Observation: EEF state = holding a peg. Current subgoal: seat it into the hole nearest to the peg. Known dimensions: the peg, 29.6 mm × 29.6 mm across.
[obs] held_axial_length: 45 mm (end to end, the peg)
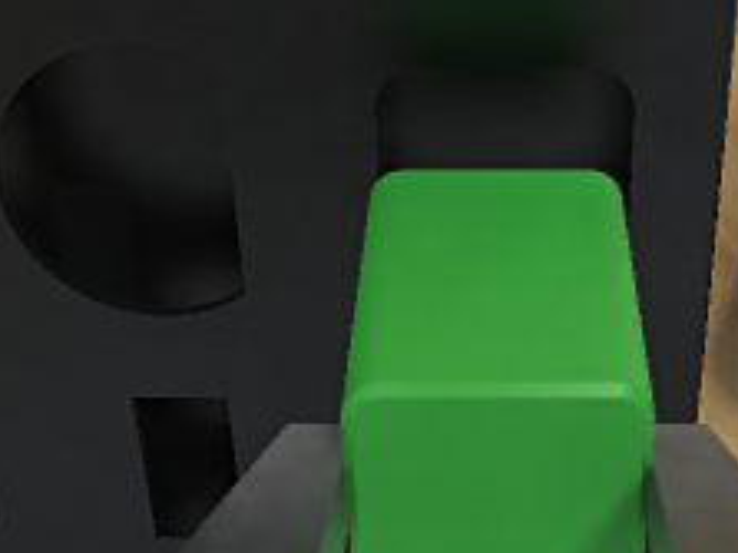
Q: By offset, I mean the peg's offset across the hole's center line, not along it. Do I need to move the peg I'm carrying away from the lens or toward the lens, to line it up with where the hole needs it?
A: I need to move it toward the lens.
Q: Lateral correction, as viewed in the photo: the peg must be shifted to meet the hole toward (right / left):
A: Right
